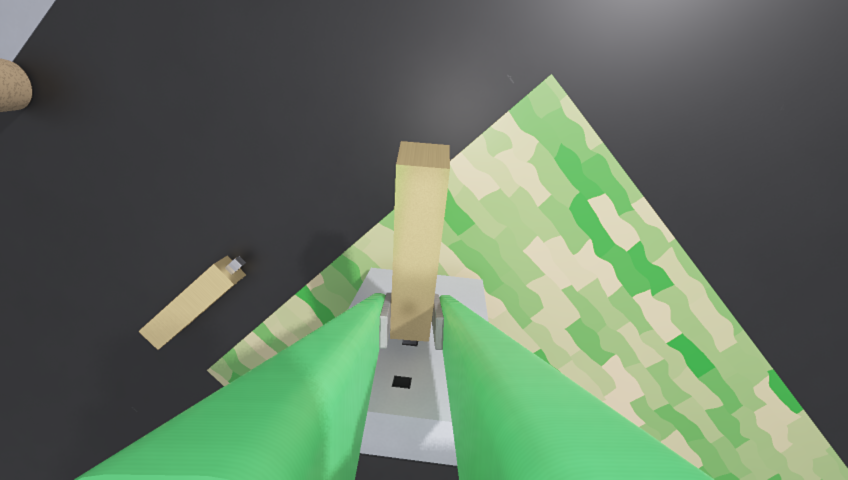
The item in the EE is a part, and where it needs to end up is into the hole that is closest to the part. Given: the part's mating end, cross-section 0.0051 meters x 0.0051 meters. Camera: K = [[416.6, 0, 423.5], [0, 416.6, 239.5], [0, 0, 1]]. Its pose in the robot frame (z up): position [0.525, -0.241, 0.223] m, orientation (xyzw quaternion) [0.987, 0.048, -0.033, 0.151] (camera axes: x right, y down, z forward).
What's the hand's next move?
Tilt the part's rear end 18.9° to the far side, pivoting on its tip. Twist it 4.0° clockwise, as seen from its rear end. Then guide it straight in.
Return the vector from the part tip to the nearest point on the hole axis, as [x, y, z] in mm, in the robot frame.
[0.3, 0.0, 0.0]
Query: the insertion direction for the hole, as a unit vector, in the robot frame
[0.00, -1.00, 0.00]
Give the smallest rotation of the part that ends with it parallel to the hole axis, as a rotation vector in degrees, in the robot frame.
[-19, 0, 1]
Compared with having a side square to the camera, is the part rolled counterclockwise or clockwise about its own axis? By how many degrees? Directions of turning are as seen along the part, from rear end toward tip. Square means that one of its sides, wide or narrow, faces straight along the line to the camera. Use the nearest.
Hard to tell from this view: somewhere between 25.0° clockwise and 7.0° counterclockwise. I'd look again from closer, or from another side.
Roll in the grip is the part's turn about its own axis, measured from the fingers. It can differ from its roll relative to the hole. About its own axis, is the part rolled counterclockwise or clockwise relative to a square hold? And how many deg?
Unclear from this view: somewhere between 27.0° clockwise and 5.0° counterclockwise. A closer look or another angle would help.
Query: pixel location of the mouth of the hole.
(410, 341)
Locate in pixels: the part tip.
(409, 339)
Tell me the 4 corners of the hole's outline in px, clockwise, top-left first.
(403, 336), (418, 338), (417, 346), (401, 344)
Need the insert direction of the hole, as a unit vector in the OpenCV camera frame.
[-0.08, 0.95, 0.30]
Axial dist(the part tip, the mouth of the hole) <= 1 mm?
yes
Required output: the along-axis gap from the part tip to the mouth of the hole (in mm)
1 mm
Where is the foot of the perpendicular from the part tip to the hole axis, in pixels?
(410, 339)
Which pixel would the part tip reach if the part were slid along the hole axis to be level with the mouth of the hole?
(409, 341)
